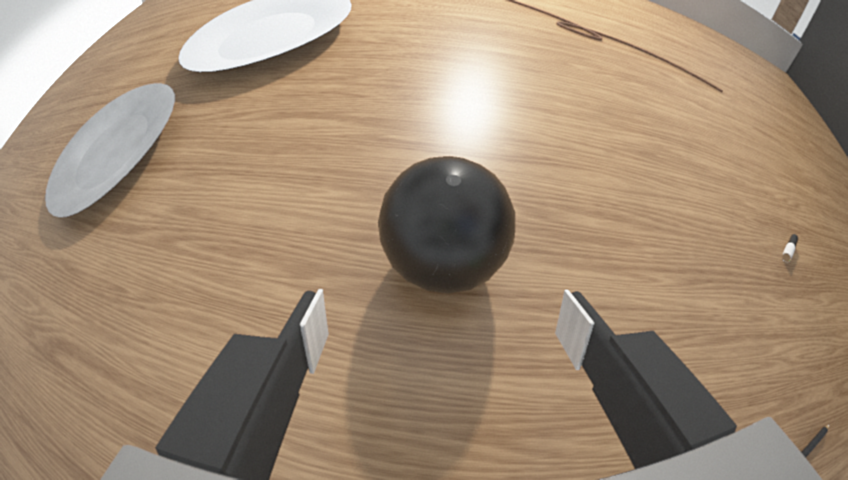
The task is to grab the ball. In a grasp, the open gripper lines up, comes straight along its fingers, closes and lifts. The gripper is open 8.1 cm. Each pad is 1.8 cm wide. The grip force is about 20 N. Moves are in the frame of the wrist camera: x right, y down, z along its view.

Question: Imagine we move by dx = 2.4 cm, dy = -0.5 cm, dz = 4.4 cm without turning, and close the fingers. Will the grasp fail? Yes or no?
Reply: Yes
